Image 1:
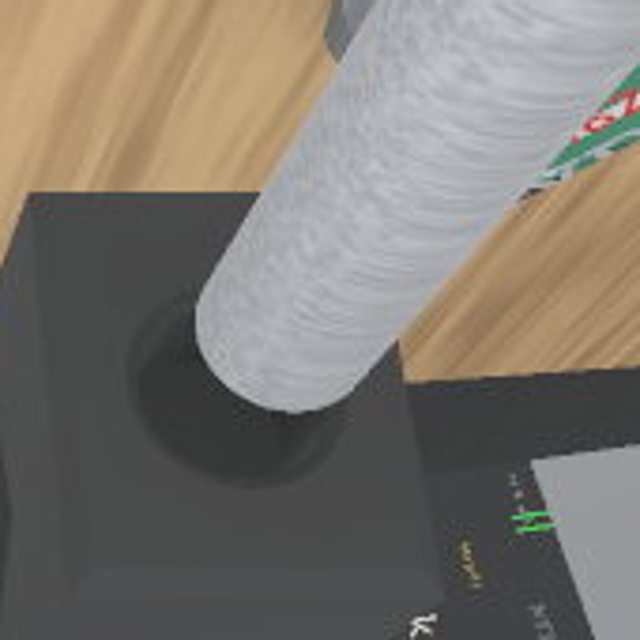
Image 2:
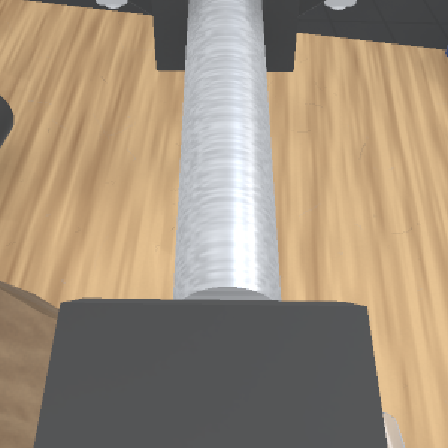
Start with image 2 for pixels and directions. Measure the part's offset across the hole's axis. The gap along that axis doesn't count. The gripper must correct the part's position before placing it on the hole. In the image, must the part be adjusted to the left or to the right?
To the left
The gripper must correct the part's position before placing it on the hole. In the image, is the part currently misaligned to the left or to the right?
To the right
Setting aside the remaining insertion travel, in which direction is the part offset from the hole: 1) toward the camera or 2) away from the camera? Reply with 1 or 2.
2
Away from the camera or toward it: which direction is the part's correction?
Toward the camera.
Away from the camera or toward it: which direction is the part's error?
Away from the camera.
